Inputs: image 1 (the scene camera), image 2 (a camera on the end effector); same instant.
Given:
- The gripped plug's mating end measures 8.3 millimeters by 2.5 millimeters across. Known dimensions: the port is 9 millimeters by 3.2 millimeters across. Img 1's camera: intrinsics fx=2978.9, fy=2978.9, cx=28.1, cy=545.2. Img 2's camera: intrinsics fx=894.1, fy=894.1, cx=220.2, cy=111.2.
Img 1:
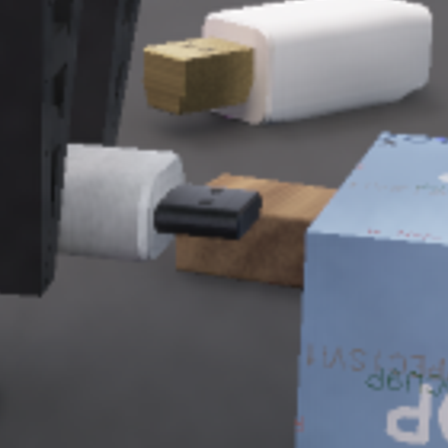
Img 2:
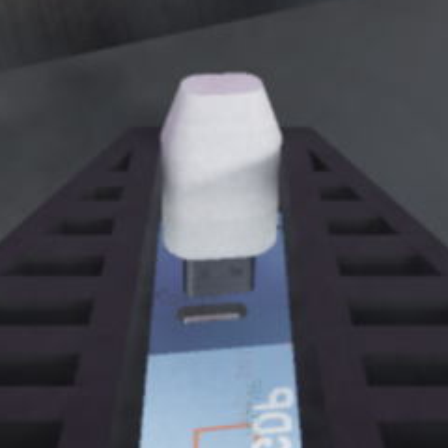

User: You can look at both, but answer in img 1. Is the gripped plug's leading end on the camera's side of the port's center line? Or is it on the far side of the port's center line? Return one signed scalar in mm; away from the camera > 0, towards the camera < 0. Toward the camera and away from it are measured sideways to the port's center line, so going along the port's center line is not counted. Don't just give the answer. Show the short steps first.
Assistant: Img 1: tip at x=251, y=215, port at x=331, y=274
Img 2: tip at x=218, y=289, port at x=212, y=312
Let g be the gap along the axis, d the offset away from img 1's camera, and s the offset downward in img 1
s ≈ -4.0 mm
In img 1 it looks 6.8 mm out along the axis: 0.99 g - 0.17 d = 6.8
In img 2 it looks 0.8 mm across the axis (right is positive): 0.92 d - 0.39 s = 0.8
Solving: g = 6.7 mm, d = -0.8 mm
So: -0.8
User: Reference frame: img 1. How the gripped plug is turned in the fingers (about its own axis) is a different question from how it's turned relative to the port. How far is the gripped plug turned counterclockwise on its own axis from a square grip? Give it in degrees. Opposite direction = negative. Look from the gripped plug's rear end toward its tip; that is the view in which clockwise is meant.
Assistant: 7
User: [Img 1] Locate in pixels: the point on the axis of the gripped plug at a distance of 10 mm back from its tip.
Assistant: x=129, y=204
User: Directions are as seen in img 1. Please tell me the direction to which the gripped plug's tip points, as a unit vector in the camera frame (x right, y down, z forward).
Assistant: [0.96, 0.12, -0.26]
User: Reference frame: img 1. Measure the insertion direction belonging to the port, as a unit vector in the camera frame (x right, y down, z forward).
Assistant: [0.96, 0.12, -0.26]
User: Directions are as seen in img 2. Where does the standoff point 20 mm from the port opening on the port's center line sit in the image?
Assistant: x=211, y=173
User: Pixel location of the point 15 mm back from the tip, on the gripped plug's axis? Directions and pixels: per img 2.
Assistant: x=220, y=178
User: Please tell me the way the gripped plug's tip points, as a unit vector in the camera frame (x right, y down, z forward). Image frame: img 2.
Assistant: [-0.01, 0.89, 0.46]
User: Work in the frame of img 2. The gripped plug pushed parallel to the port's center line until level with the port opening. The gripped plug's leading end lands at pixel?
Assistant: x=218, y=334
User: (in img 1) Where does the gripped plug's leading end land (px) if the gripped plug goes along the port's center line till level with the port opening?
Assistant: x=335, y=223
